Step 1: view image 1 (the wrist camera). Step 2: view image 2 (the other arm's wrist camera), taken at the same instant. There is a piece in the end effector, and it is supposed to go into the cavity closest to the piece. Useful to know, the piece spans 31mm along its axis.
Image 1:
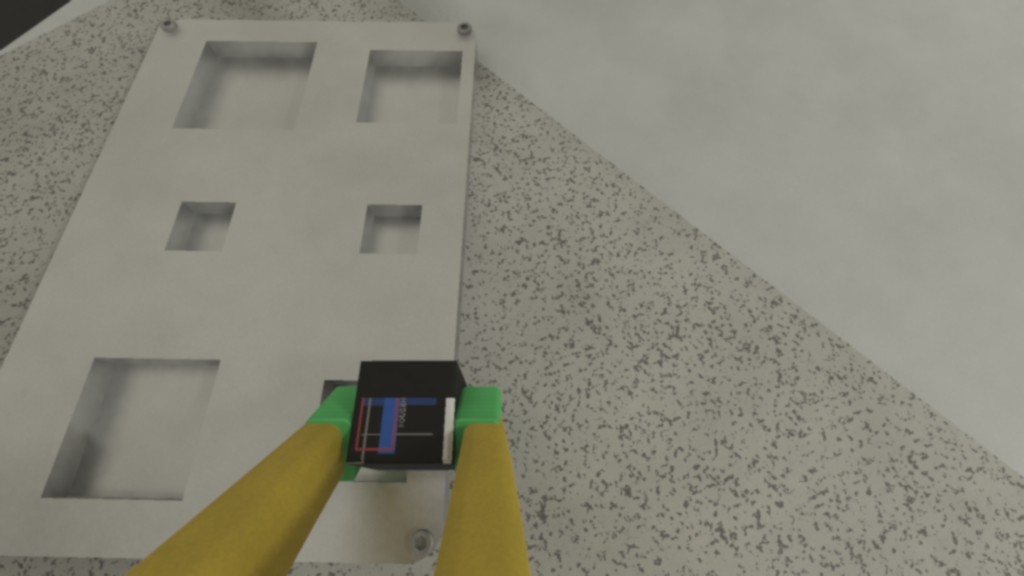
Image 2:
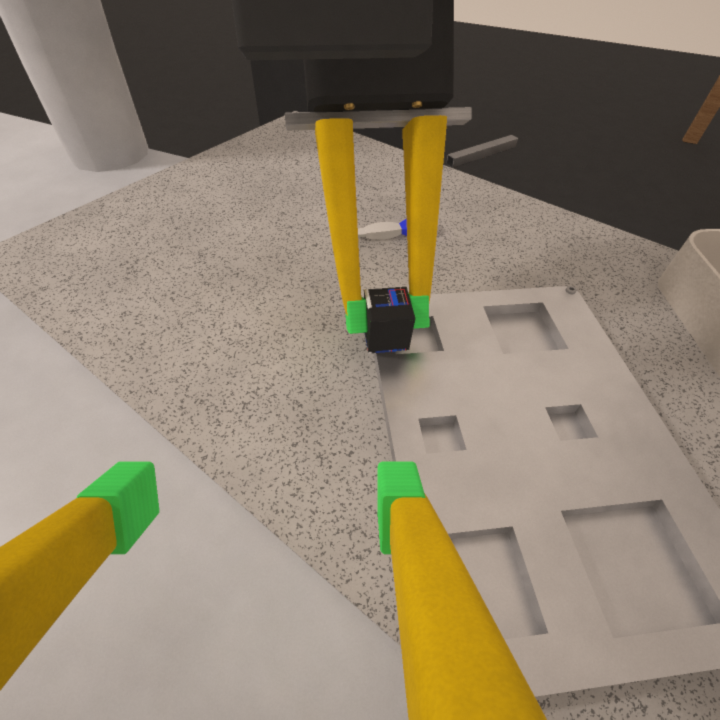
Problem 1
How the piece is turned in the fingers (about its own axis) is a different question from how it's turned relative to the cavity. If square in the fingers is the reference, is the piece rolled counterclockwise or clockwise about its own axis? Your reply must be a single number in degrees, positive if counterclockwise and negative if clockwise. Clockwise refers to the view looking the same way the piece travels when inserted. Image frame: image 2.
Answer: 0
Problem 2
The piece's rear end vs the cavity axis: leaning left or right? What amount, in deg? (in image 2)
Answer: 1 degree right
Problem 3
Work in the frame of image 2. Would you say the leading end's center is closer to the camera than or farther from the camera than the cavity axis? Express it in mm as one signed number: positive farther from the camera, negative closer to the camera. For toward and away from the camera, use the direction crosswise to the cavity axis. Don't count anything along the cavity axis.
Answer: -6.3
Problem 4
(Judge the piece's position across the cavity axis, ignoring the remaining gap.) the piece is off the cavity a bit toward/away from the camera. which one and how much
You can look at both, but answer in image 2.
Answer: toward, 6.3 mm
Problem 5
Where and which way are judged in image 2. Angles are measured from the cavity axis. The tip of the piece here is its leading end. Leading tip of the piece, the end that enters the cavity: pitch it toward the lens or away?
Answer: Toward the lens
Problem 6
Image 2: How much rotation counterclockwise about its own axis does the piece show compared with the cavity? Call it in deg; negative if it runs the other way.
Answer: 1
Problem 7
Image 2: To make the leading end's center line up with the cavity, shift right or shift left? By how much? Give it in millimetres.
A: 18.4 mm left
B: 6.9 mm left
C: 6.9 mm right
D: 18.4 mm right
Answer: D
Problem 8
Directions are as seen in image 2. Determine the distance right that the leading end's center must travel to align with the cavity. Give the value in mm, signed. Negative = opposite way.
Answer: 18.4
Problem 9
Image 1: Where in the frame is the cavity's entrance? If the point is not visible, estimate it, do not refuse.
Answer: (363, 429)
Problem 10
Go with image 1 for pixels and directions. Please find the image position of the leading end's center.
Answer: (425, 426)
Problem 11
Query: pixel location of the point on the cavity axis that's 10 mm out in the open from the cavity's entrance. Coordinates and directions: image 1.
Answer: (352, 426)
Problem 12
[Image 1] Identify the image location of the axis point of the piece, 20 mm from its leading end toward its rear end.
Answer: (412, 416)
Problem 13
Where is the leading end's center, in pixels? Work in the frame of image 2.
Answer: (385, 336)
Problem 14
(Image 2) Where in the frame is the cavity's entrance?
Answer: (415, 334)
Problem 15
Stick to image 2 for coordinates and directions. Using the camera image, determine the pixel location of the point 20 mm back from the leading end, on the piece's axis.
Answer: (387, 315)
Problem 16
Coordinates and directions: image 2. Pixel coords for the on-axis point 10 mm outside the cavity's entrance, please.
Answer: (417, 323)
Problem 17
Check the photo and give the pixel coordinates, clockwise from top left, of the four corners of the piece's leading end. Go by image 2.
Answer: (364, 324), (399, 321), (407, 349), (369, 353)
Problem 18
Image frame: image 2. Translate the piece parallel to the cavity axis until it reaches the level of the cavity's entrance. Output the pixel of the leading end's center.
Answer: (385, 337)
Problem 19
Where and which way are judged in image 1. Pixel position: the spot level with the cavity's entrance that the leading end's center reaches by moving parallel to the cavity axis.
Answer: (425, 426)
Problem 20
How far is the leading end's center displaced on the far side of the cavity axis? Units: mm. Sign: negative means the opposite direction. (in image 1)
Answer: -18.4
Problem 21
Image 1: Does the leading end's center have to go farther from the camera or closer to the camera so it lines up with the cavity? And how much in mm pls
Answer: 18.4 mm farther
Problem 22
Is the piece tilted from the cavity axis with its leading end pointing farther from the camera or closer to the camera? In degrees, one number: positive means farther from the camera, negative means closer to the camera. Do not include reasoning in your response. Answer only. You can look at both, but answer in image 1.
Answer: -1
